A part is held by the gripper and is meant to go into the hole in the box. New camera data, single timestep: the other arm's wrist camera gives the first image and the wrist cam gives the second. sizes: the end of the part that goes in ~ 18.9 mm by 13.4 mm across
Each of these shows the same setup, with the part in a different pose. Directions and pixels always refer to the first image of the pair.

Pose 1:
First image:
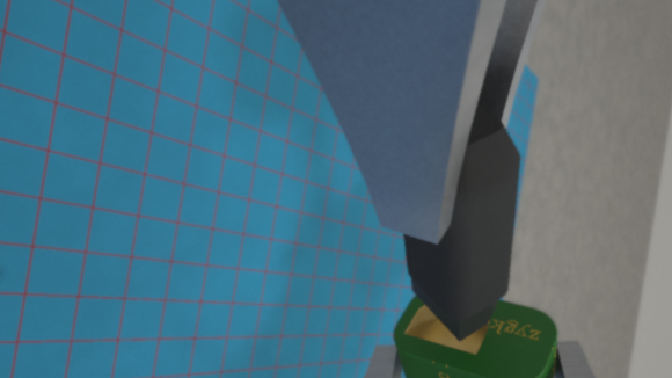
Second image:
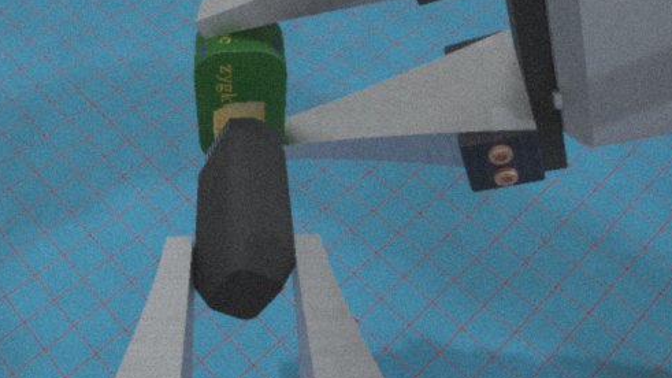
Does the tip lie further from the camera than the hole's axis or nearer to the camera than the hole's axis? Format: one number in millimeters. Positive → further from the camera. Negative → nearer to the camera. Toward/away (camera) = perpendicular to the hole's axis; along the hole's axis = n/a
-1.5
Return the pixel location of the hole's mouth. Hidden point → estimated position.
(450, 322)

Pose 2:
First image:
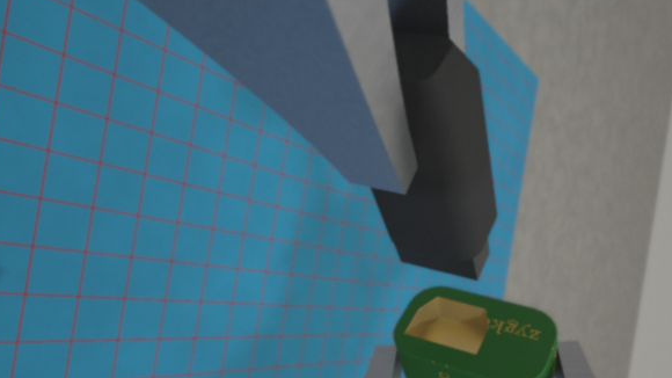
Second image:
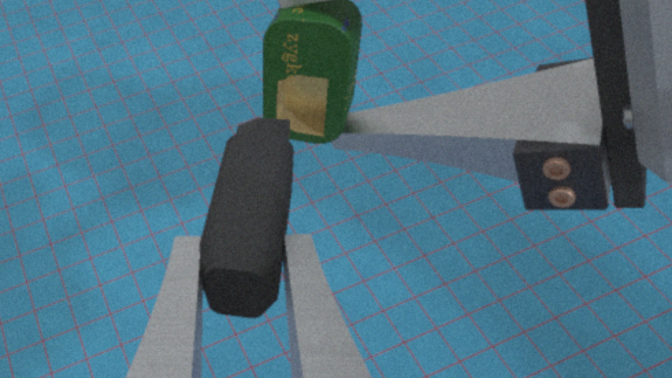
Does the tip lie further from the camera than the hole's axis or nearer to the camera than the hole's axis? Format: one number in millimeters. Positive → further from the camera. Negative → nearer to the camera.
4.3
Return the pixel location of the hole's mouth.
(450, 322)

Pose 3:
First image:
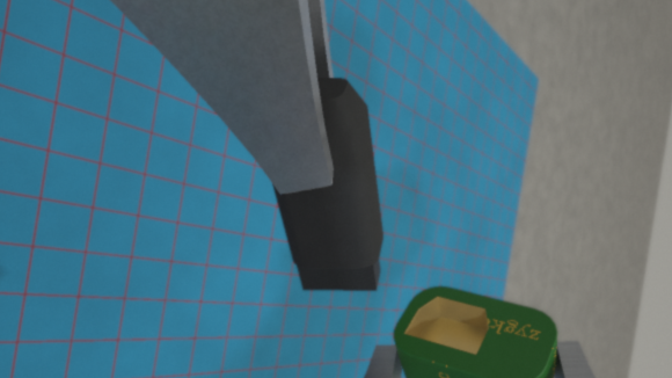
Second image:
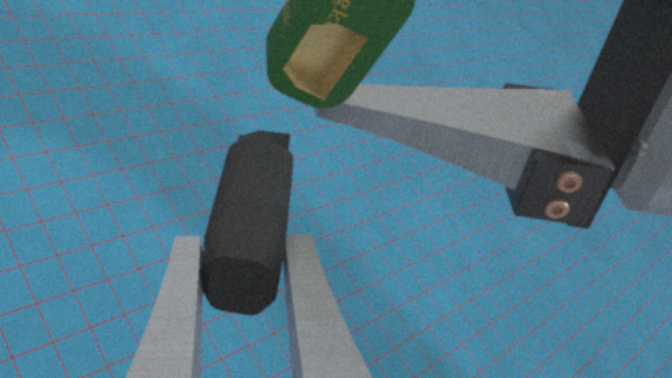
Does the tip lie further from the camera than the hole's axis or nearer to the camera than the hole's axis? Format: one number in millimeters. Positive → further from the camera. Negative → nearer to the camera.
19.3
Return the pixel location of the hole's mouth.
(450, 322)

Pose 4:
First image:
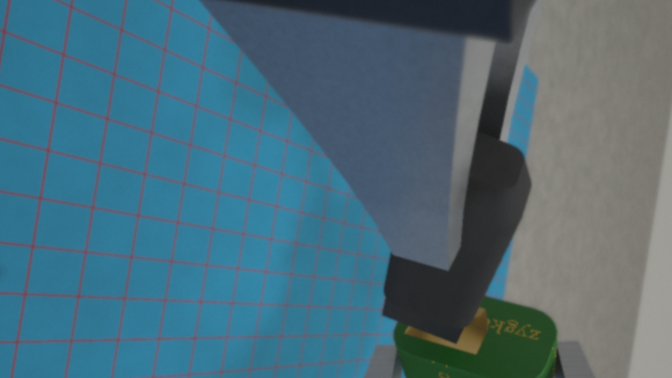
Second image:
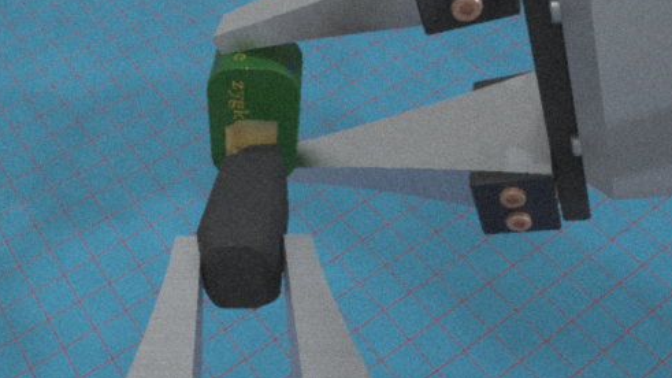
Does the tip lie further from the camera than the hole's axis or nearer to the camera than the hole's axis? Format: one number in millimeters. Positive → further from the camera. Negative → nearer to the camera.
0.0
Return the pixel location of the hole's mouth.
(450, 322)

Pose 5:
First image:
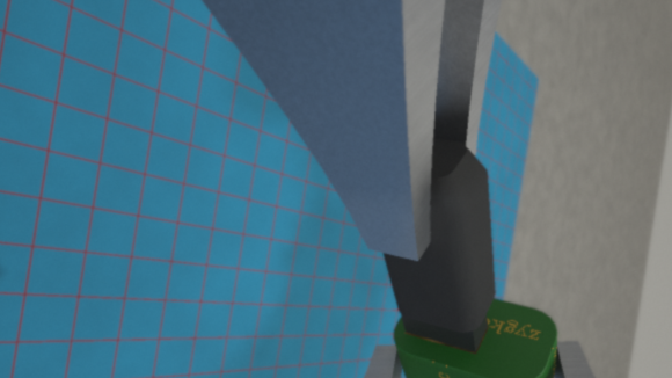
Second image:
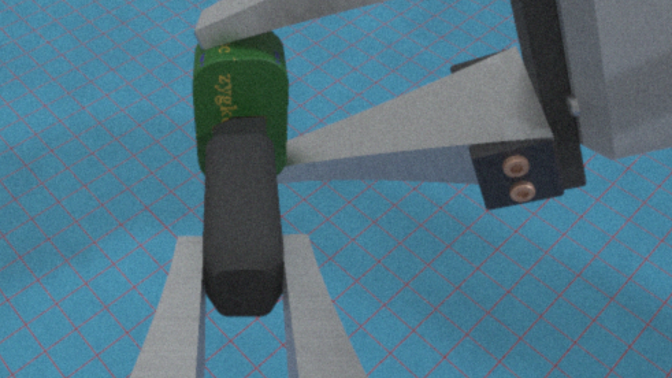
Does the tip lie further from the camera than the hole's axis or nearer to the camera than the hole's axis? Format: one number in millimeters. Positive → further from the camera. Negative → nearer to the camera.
0.0
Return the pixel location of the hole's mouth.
(450, 322)
